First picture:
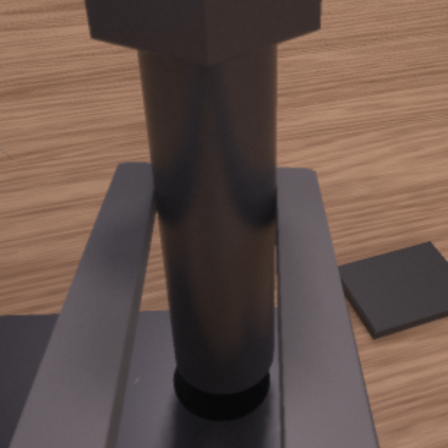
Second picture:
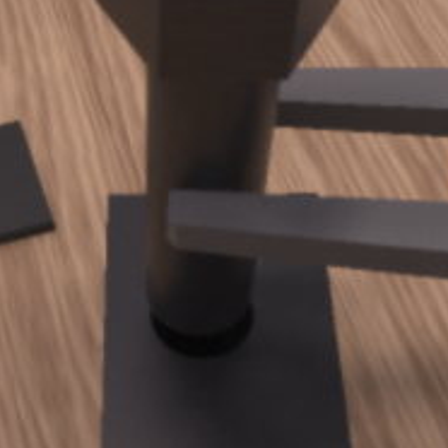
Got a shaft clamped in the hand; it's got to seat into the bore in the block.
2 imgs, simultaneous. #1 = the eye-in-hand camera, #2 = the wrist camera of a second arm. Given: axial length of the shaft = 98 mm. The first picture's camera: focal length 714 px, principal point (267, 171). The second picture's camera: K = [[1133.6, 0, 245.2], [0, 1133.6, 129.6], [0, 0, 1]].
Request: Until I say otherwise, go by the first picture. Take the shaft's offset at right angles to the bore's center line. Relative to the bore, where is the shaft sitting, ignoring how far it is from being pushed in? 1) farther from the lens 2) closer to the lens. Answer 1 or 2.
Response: 1

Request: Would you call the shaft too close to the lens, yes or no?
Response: No

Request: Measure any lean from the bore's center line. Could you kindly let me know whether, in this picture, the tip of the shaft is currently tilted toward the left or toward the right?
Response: The tip is tilted toward the right.

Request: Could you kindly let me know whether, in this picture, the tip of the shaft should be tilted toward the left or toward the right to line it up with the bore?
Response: The tip should be tilted toward the left.
